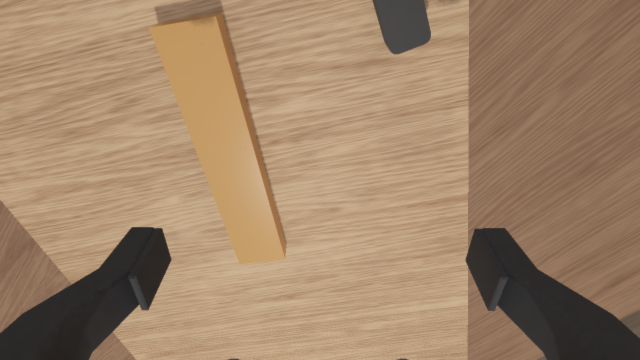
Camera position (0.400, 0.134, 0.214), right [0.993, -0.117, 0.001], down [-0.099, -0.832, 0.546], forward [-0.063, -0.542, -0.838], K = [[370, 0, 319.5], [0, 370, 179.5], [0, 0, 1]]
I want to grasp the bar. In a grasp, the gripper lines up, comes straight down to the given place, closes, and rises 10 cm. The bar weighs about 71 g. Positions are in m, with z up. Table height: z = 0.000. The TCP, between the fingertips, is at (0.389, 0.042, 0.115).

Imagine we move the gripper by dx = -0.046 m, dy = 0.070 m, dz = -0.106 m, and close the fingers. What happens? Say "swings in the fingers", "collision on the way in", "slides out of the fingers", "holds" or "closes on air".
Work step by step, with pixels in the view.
Open fingertips: (105, 5) and (320, 6)
Their height above the table: 0.009 m
Way in: clear.
The fingers overlap it by 0.004 m from their tips.
They meet a corner or a slope.
That's too steep for friction to hold.
Answer: slides out of the fingers
